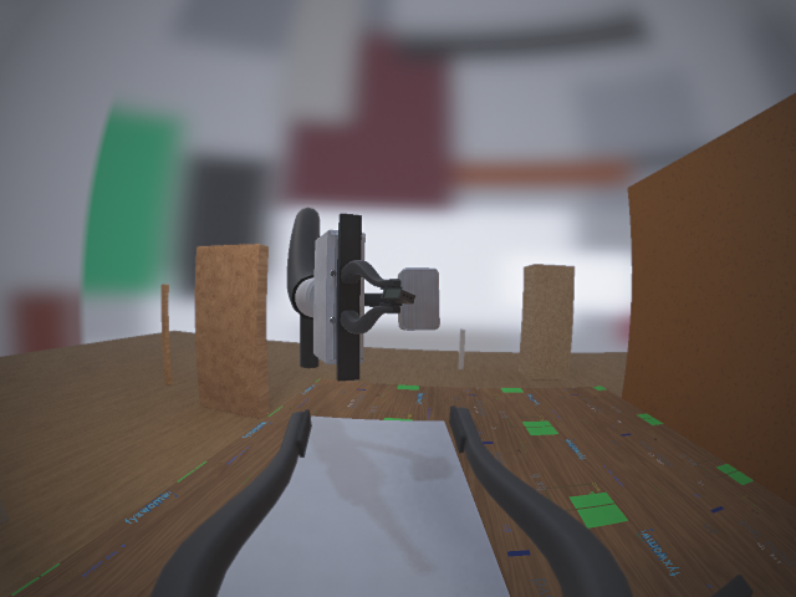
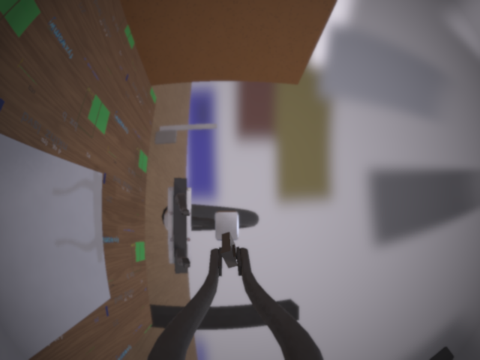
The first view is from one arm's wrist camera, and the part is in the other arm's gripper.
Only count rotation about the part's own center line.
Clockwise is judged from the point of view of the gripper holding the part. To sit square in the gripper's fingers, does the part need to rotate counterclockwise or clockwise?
clockwise

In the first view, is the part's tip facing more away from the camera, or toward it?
toward

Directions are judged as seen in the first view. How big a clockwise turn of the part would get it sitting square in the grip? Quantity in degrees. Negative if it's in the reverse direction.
-19

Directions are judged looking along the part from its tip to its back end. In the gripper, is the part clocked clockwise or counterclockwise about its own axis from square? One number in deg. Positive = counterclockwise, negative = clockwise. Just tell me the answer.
-19

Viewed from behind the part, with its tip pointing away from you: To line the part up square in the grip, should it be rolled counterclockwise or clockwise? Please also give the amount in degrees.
clockwise, 19°
